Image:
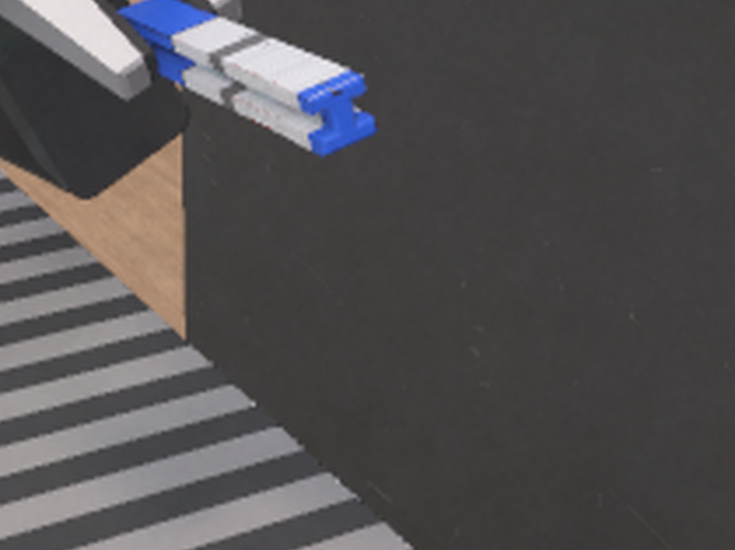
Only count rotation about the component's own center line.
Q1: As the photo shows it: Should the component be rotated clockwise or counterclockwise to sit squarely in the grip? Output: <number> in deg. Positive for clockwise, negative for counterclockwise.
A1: -14
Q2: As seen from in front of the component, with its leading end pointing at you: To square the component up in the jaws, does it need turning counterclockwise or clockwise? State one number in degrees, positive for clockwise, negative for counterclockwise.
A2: -14
